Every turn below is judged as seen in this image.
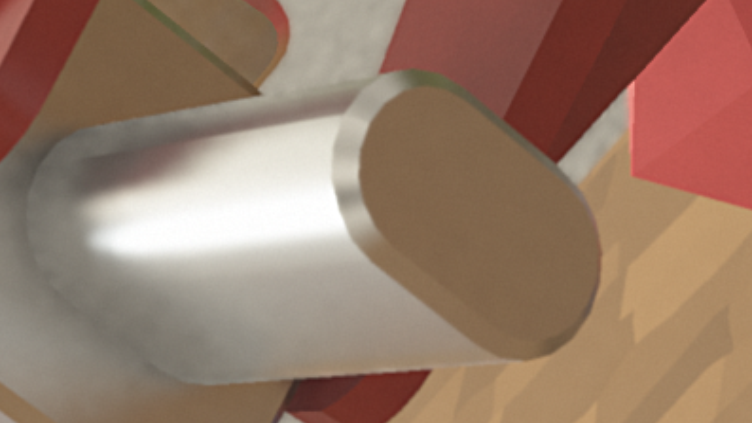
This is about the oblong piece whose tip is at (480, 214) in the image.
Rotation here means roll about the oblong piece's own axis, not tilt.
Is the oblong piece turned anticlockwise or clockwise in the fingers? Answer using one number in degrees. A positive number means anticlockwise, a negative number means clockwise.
-5
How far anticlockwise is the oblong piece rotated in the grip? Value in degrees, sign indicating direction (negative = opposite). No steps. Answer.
-5
